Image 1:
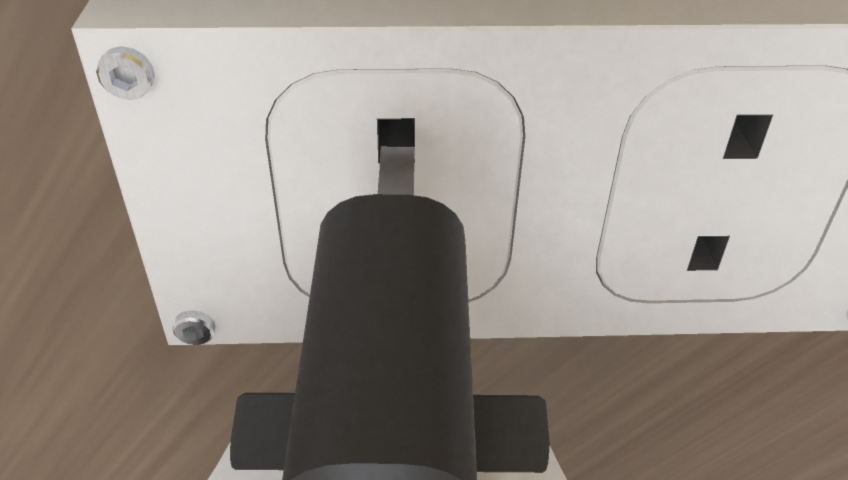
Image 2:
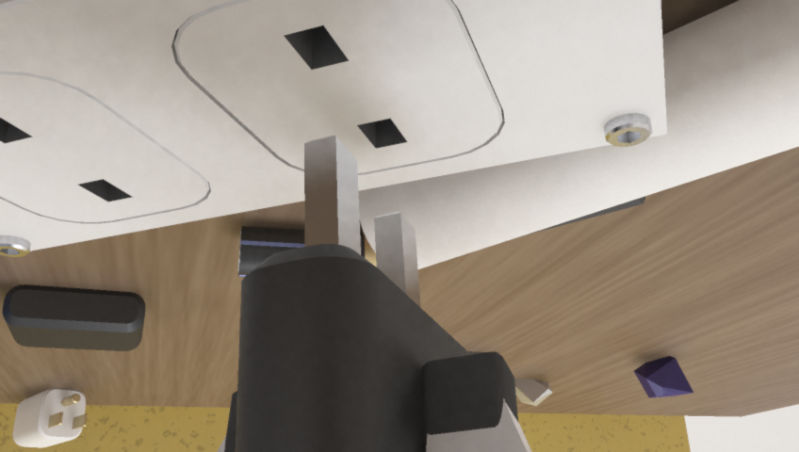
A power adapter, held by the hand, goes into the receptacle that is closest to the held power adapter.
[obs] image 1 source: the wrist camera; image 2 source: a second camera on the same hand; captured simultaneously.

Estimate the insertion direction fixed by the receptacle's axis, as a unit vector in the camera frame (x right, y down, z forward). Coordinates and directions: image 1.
[-0.04, -0.66, 0.75]

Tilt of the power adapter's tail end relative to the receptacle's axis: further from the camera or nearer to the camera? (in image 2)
Nearer

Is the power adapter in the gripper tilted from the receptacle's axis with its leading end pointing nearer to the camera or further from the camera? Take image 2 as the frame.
Further

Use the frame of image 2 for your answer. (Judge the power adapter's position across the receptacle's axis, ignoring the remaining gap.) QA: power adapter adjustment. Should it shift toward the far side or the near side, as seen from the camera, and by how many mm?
Near side, 4.4 mm

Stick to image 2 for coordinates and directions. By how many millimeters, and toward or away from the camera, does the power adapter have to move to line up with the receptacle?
4.4 mm toward the camera.

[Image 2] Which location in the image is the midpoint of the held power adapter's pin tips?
[366, 188]

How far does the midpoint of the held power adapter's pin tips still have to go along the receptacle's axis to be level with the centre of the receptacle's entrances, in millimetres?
11.6 mm

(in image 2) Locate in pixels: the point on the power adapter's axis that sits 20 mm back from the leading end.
[372, 334]

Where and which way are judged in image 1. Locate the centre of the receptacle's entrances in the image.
[397, 203]

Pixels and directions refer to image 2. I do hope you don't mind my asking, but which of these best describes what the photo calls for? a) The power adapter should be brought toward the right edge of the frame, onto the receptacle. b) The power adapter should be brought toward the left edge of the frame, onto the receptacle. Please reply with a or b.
b

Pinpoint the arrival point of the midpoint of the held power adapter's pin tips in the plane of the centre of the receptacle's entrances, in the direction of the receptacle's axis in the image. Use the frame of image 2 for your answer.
[365, 112]

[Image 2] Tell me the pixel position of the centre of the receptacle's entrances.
[353, 95]

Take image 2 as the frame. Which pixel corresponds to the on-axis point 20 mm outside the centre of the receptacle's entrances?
[353, 235]

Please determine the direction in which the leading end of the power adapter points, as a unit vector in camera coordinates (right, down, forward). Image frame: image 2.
[-0.06, -0.90, 0.43]

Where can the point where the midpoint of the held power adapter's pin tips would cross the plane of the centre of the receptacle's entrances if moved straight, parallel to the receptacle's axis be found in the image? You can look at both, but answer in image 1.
[397, 178]

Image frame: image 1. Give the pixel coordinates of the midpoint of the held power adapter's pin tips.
[399, 231]

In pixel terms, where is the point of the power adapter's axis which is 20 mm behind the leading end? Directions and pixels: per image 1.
[394, 352]

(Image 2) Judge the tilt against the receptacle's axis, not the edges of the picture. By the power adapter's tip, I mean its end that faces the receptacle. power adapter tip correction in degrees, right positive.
2

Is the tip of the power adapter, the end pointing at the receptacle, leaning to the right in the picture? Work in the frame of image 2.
No

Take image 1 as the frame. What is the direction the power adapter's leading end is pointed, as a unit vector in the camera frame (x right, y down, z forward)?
[0.00, -0.68, 0.73]

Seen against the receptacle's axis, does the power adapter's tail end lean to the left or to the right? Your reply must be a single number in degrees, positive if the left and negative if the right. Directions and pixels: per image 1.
2

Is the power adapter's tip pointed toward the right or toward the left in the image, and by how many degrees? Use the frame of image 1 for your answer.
Toward the right, 2°
